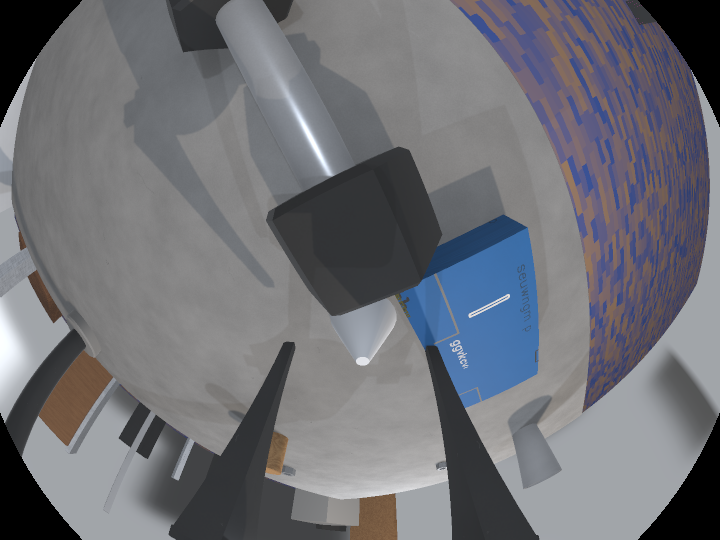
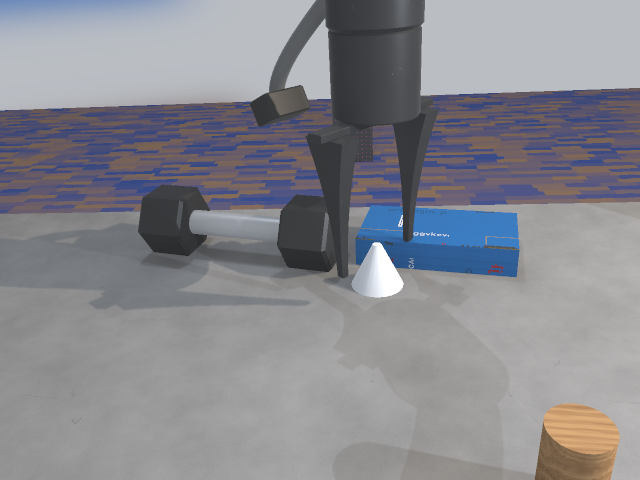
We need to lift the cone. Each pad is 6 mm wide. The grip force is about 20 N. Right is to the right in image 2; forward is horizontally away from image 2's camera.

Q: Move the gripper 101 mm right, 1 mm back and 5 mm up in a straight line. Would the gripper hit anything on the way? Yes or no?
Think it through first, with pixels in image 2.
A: Path of the gripper's tip: (377, 257) to (496, 247)
Height above the table: 27 mm to 32 mm
Nothing is in the way.
Answer: No
